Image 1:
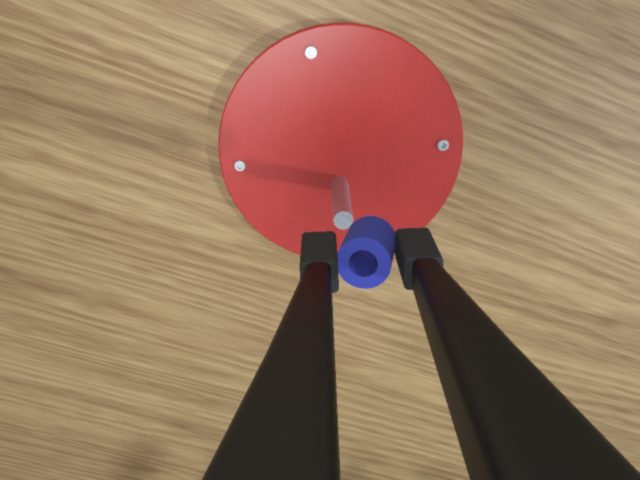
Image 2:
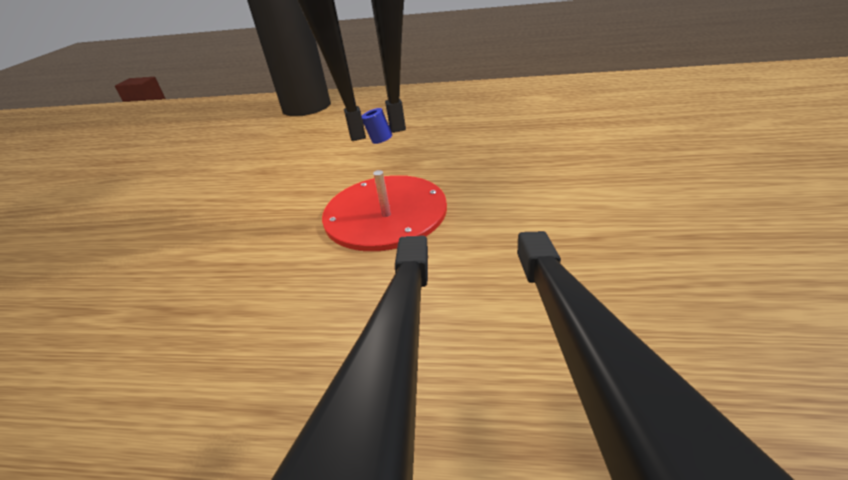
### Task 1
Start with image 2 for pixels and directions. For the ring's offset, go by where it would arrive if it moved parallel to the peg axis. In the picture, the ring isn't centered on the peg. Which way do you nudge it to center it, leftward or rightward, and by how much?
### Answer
Leftward, 6.9 mm

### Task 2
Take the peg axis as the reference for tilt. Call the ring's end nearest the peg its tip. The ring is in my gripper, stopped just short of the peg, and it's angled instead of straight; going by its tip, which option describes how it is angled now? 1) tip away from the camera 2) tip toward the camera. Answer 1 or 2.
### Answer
2

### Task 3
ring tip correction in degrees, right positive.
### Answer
-13

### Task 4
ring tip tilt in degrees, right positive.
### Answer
13

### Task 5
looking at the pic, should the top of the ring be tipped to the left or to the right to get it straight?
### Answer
right

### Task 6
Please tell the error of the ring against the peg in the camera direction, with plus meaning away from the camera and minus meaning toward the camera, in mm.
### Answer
+4.3 mm
